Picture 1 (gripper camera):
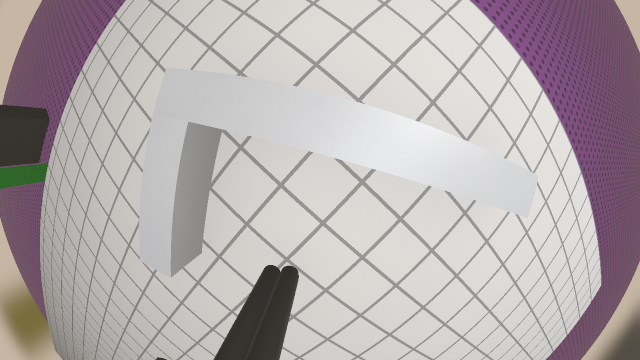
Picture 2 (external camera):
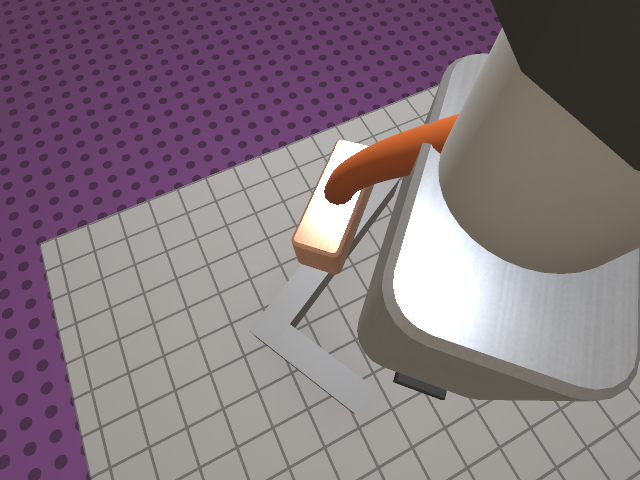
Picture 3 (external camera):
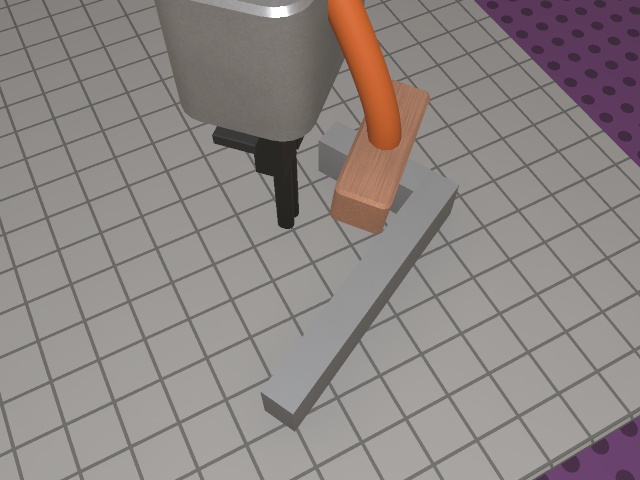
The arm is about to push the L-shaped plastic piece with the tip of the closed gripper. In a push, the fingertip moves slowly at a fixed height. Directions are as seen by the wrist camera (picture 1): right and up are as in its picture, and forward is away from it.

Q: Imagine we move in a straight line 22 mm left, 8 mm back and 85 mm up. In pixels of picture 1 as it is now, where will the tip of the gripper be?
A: (230, 85)

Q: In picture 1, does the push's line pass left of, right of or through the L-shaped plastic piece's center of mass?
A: Left of it

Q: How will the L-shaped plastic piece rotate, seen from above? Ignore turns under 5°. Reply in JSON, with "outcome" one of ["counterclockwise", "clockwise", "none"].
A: {"outcome": "clockwise"}

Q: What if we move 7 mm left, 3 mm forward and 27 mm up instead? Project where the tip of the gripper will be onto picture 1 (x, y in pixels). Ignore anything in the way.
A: (265, 215)

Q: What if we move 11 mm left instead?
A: (259, 272)
